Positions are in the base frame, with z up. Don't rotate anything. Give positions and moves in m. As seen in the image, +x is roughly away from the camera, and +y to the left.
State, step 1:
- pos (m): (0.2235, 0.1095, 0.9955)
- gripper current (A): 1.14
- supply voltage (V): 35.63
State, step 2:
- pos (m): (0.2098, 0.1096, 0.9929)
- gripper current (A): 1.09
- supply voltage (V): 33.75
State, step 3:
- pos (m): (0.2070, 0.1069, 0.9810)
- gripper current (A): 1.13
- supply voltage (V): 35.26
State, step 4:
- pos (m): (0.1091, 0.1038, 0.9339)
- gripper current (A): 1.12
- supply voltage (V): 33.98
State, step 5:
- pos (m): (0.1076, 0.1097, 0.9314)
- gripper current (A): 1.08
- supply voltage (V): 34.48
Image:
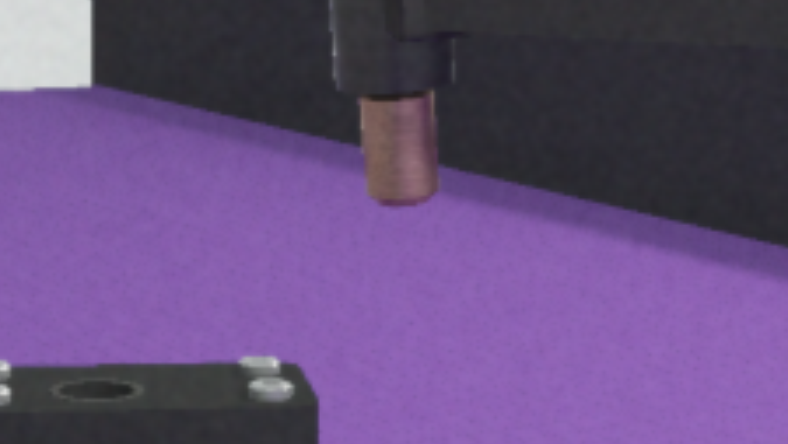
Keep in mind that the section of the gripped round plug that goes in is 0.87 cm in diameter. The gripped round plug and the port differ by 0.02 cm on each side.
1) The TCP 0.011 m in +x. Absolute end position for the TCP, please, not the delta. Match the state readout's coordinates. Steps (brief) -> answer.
Now at (0.1076, 0.1097, 0.9314)
Move by (0.0110, 0.0000, 0.0000)
x: 0.1076 + 0.0110 = 0.1186
y: 0.1097 + 0.0000 = 0.1097
z: 0.9314 + 0.0000 = 0.9314
Answer: (0.1186, 0.1097, 0.9314)

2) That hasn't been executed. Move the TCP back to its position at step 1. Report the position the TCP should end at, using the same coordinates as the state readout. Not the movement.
(0.2235, 0.1095, 0.9955)
